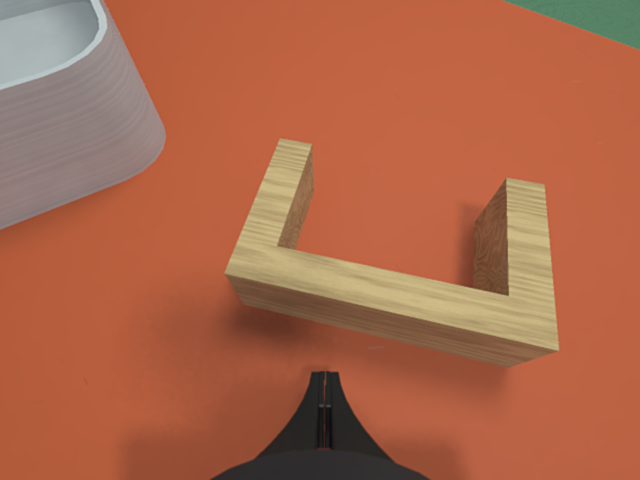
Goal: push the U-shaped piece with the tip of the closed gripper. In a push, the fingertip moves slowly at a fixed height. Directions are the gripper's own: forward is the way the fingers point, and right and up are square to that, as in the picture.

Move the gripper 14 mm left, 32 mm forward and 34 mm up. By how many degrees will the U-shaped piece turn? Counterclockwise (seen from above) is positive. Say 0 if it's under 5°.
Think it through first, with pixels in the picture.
The push goes from (324, 389) to (294, 271).
In the picture, it goes mostly up.
The center of mass is at (384, 267). Projected to the push's height, it's at (381, 275).
The push's line passes left of the center of mass.
Pushing up, left of the center of mass, turns it clockwise.
Answer: -17
